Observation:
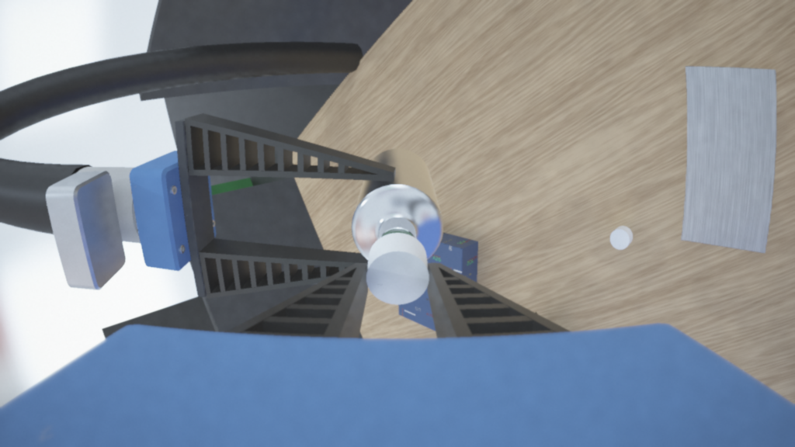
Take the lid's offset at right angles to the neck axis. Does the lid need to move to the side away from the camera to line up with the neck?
Yes
